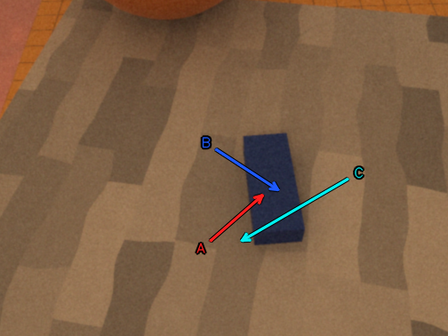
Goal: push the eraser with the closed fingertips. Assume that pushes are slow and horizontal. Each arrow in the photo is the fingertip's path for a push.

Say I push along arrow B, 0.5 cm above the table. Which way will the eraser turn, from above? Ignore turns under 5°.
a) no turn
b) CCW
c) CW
c
